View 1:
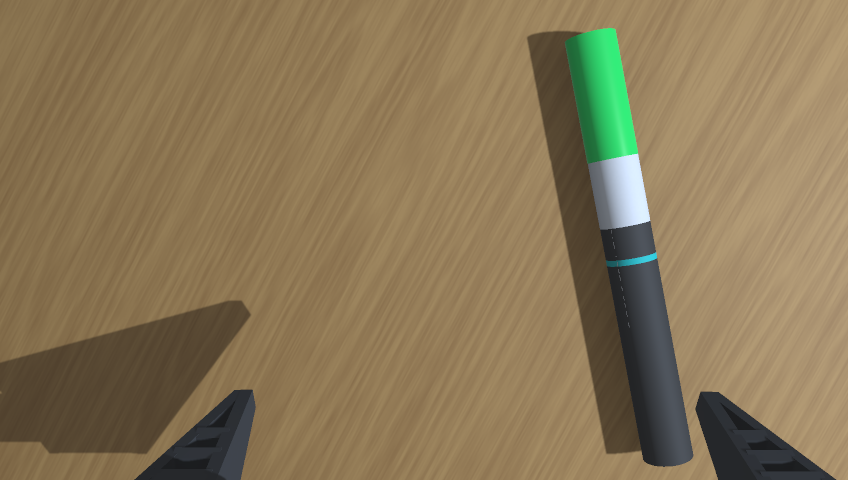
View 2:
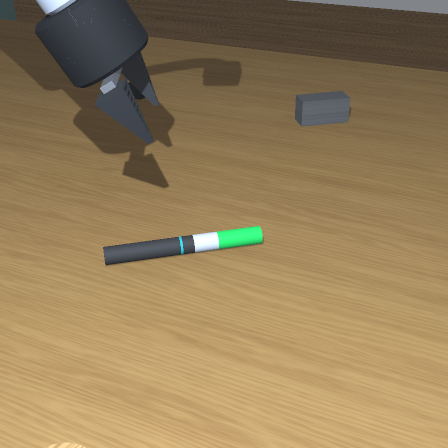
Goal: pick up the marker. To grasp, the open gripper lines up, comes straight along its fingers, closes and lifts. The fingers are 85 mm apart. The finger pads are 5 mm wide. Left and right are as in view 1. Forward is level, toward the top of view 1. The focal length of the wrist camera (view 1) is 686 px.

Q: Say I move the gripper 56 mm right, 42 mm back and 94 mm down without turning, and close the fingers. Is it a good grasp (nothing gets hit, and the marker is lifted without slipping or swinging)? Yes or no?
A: Yes

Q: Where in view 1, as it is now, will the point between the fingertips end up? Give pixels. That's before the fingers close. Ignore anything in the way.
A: (624, 446)

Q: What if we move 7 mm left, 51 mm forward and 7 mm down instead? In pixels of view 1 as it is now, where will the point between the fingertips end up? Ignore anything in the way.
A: (440, 137)

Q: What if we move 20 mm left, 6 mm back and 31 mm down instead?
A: (383, 390)

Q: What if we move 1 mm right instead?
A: (478, 399)

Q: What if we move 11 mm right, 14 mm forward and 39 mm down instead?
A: (508, 301)

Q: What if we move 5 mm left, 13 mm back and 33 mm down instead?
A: (444, 414)
